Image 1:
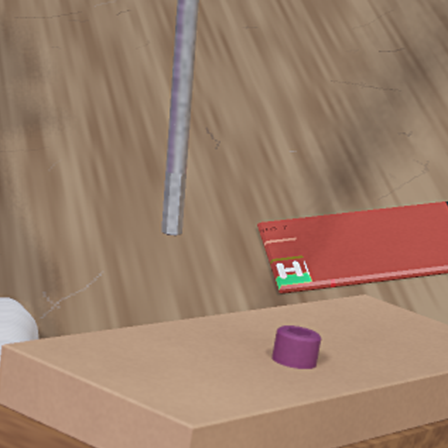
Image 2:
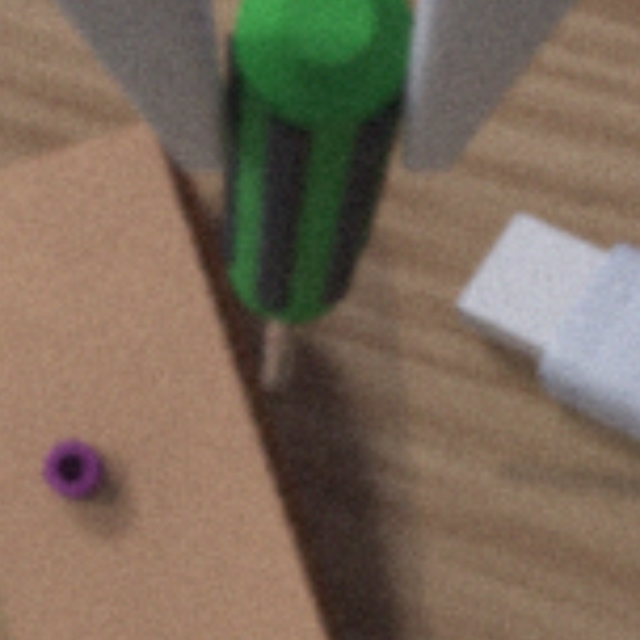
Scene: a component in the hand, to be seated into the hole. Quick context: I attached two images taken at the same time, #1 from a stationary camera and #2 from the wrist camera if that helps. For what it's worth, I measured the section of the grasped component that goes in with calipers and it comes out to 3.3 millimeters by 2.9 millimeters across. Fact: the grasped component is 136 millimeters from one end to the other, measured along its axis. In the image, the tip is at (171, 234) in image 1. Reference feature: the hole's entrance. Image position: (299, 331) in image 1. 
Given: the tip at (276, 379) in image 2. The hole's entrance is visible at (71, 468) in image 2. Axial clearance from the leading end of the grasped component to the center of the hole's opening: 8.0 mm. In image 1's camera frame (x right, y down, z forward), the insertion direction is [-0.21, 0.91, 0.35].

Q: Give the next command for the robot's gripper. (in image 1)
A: Tilt the component's back end 5° right and 3° closer to the camera, pivoting on its tip. Roll it 19° counterclockwise, as seen from its back end. Shift the component 2.2 cm right and 1.6 cm closer to the camera. Then push it straight in.
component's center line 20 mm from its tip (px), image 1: (180, 109)
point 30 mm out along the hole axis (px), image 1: (334, 143)
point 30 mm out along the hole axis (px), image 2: (29, 441)
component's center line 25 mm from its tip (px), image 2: (281, 340)
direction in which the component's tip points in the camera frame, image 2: [-0.04, 0.17, 0.99]
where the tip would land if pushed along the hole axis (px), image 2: (280, 388)
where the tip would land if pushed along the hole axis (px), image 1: (164, 281)

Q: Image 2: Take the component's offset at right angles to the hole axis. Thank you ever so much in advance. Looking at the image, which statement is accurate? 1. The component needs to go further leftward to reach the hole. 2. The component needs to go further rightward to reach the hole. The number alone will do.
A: 1

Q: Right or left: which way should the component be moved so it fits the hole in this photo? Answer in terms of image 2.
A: left
